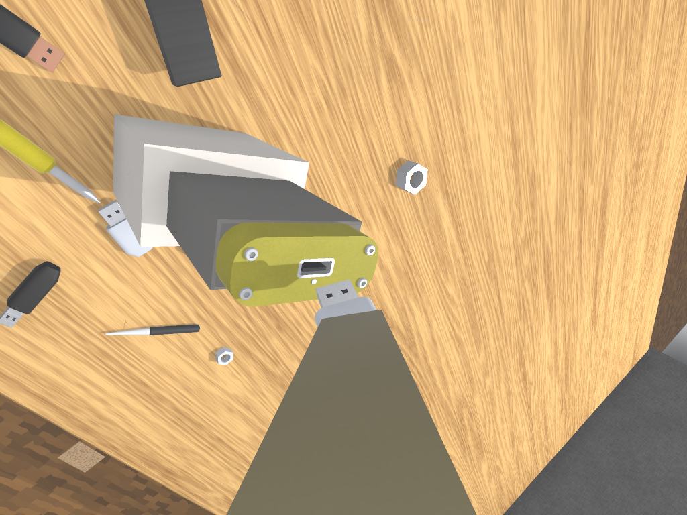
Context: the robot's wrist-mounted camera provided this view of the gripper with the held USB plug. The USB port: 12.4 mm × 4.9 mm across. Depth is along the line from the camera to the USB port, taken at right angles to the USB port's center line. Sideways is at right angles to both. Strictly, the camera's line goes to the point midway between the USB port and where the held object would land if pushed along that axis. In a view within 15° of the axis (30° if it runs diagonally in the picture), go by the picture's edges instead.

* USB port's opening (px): (316, 267)
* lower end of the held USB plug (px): (333, 288)
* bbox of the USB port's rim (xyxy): [299, 260, 332, 275]
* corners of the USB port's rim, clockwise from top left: (302, 262), (332, 260), (329, 273), (299, 275)
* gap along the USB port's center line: 10 mm
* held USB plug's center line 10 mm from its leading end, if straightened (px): (349, 302)
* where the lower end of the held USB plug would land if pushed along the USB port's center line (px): (319, 276)

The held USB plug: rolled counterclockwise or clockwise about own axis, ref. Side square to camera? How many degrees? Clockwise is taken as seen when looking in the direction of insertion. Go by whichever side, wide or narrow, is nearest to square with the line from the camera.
clockwise, 12 deg

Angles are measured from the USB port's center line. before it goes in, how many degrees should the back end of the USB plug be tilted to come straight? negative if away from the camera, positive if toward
-6°

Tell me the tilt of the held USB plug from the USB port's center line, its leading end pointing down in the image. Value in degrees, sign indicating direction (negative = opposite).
-16

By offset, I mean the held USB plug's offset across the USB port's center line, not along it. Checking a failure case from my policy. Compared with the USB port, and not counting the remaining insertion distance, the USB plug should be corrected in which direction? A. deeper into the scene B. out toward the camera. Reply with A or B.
B

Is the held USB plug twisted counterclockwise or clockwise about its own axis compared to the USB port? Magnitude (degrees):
counterclockwise, 23 deg

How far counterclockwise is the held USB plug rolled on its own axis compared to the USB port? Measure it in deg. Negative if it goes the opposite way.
23

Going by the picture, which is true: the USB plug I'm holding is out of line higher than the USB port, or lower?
lower
